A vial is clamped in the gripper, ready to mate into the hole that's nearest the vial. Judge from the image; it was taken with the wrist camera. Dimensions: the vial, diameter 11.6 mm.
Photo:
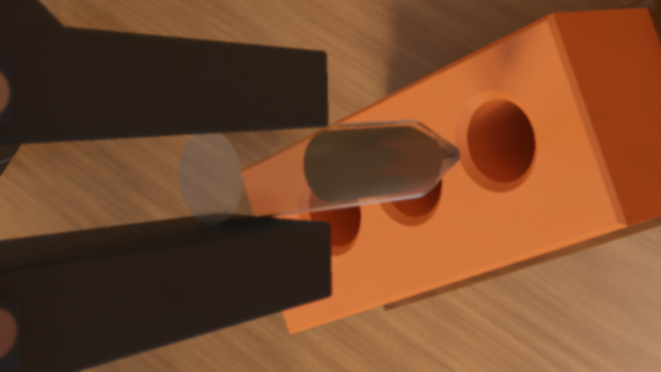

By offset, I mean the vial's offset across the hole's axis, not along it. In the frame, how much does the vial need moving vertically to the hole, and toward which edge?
0.8 mm, toward the top edge
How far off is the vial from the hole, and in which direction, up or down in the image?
0.8 mm down
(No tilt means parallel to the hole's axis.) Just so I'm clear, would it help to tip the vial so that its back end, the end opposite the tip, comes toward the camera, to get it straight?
No
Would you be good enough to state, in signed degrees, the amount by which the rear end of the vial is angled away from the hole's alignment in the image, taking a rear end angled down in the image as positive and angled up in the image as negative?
-3°
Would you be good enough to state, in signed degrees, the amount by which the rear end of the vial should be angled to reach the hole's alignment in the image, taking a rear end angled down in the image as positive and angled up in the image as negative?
+3°
